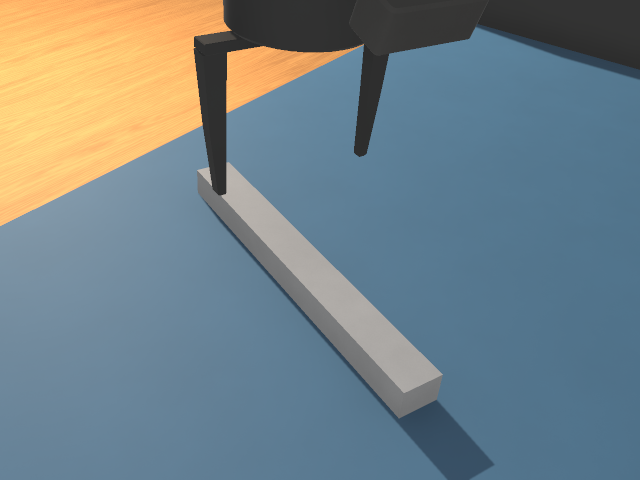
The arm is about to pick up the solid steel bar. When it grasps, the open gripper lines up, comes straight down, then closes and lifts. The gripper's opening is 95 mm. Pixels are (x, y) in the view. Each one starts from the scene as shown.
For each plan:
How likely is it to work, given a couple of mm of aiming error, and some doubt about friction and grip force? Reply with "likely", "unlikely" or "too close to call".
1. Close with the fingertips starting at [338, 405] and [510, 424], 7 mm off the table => unlikely
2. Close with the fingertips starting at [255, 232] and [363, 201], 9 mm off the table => unlikely
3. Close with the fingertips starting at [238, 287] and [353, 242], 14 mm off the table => likely
